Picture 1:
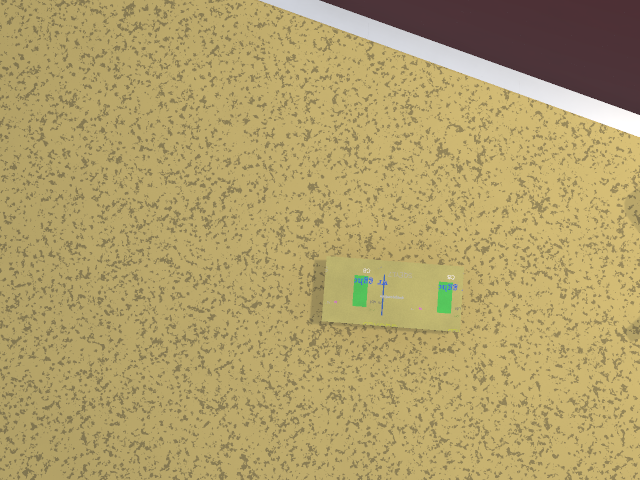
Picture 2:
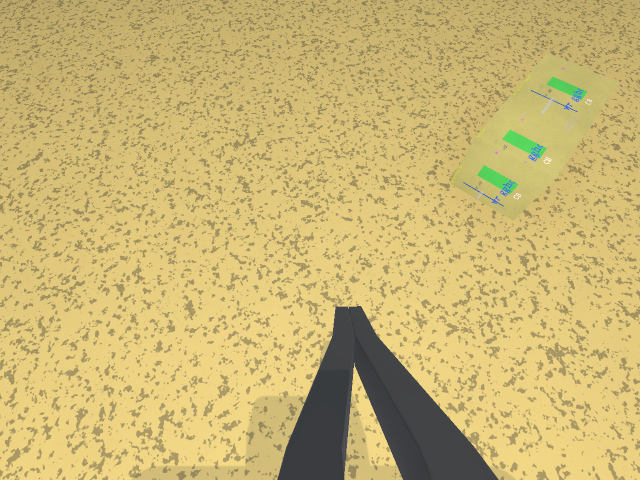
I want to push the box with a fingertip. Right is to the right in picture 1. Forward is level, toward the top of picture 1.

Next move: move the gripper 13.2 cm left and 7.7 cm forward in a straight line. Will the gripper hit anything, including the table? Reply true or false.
false
